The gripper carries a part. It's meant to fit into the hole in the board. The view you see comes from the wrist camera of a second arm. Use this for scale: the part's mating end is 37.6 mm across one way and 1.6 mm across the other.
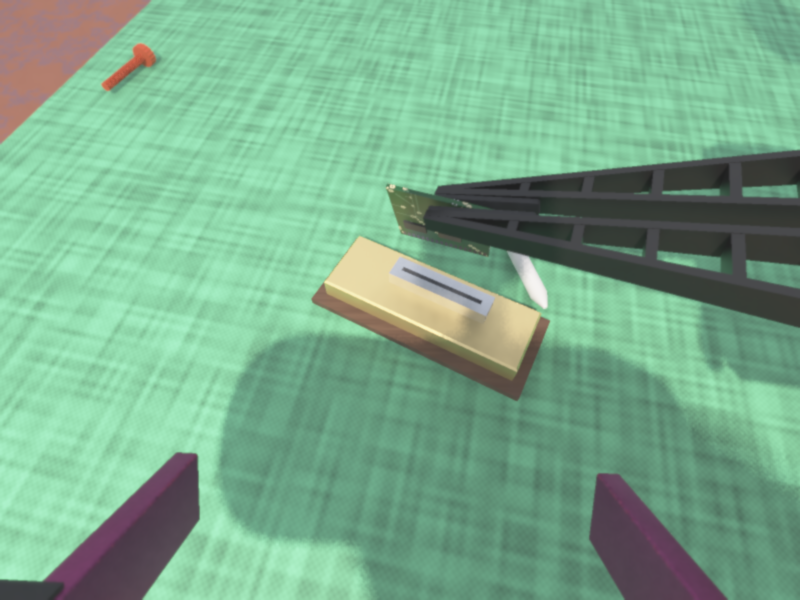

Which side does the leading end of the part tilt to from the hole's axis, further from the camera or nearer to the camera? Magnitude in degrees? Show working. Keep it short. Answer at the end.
Leading end at [444, 243]
30 mm back along its center line: [440, 210]
If it were straight, that would be at [452, 189]
The difference has a component of 18.4 px nearer to the camera
At about 2.07 px/mm, that's 18.4 / 2.07 = 8.9 mm
Its top leans asin(8.9 / 30) = 17° that way, so its leading end points further from the camera
Answer: 17° further
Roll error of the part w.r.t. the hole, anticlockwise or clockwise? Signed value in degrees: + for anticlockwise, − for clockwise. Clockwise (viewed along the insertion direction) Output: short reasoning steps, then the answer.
Across its leading end, its midline runs from [401, 232] to [488, 255]
Matched to the hole, that would run from [403, 227] to [486, 261]
So it's rolled about 8° anticlockwise
Answer: 8
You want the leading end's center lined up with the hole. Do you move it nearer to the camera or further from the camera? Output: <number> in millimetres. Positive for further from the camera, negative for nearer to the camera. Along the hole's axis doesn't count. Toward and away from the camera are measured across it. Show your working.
Leading end at [444, 243], hole at [441, 285]
Gap along the axis ≈ 18.7 mm
Pushed straight in, it lands at [440, 270]
Its miss has a component of 14.5 px further from the camera
Scale that way ≈ 1.85 px/mm
Offset = 14.5 / 1.85 = 7.8 mm
Answer: -7.8
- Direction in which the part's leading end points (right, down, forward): [0.14, 0.27, 0.95]
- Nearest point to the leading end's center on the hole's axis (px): [445, 259]
